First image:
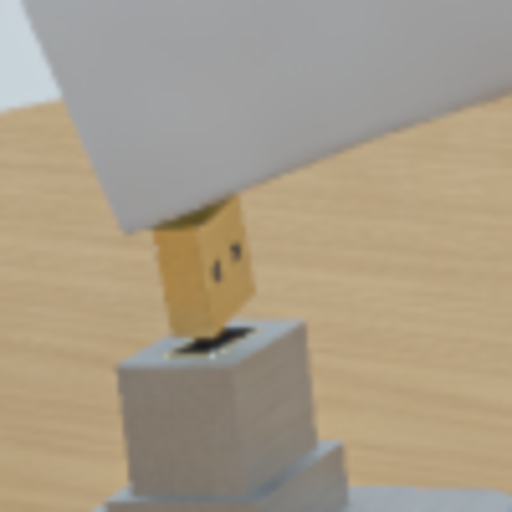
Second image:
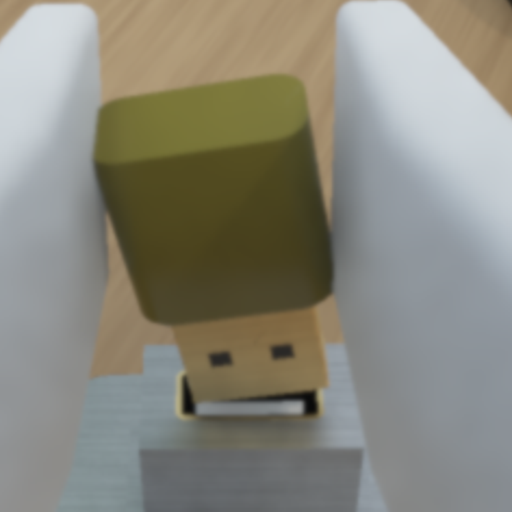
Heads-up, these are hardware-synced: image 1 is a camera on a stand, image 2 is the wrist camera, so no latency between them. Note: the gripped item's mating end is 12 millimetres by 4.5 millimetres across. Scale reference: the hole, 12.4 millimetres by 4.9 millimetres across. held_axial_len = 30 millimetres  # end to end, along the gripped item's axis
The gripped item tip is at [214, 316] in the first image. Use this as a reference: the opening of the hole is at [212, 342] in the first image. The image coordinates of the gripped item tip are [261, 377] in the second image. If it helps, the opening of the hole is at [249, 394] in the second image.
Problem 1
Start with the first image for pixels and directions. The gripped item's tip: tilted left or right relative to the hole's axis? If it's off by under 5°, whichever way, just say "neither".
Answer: neither
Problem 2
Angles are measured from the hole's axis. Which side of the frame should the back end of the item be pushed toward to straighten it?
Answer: Right
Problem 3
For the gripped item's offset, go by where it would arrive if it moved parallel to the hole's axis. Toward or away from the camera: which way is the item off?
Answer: Away from the camera
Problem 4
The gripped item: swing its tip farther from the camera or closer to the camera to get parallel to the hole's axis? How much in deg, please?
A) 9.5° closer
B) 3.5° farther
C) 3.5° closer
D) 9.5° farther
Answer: A
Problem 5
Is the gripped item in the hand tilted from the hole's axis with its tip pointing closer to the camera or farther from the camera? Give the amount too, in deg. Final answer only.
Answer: Farther, 9.5°
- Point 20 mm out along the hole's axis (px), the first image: [190, 139]
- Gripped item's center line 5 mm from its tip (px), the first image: [206, 268]
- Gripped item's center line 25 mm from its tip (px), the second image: [208, 167]
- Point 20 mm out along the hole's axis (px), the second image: [251, 232]
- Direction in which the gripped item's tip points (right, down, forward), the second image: [0.20, 0.74, 0.64]
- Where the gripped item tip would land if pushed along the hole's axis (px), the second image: [260, 395]
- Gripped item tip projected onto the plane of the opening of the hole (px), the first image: [217, 340]
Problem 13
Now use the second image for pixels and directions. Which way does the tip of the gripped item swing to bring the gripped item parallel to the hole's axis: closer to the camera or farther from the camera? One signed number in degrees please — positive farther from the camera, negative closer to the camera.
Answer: -0.8
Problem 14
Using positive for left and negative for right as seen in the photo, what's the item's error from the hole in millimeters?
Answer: -1 mm
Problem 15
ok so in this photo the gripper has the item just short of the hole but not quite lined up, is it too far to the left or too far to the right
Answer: too far to the right
